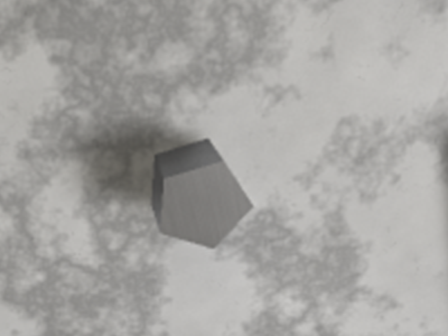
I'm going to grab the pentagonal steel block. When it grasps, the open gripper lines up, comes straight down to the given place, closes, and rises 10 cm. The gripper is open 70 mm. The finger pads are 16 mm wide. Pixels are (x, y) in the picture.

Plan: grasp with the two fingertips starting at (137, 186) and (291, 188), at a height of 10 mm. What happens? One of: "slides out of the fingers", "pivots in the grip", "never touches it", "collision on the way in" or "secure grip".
secure grip
